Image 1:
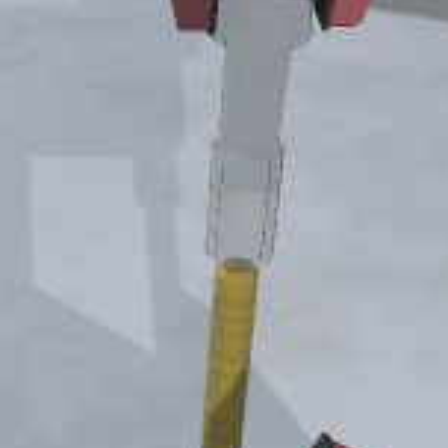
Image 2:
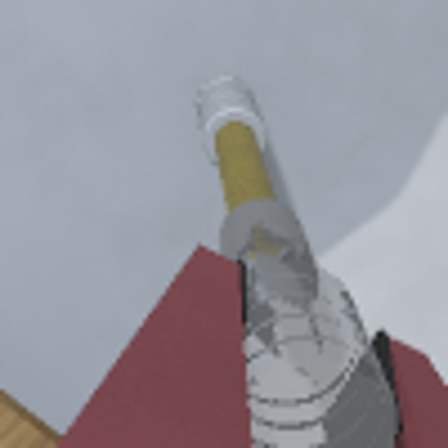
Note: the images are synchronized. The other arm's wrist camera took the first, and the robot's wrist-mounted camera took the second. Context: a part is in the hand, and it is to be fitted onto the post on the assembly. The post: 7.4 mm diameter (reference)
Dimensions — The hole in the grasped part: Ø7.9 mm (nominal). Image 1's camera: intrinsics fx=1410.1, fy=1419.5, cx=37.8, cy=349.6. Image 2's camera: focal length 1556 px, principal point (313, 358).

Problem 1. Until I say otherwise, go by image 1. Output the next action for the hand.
It's lined up and straight, so slide it straight on.
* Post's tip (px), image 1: (237, 265)
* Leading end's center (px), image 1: (238, 251)
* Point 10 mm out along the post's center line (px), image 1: (242, 213)
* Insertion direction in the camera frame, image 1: [0.01, 0.81, 0.59]
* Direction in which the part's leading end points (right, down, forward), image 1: [0.01, 0.81, 0.59]
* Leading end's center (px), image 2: (261, 240)
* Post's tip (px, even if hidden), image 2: (259, 235)
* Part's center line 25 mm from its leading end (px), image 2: (275, 294)
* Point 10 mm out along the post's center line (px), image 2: (264, 255)
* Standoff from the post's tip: 3 mm
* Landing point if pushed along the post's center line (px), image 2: (259, 235)
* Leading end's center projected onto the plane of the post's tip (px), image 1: (237, 265)
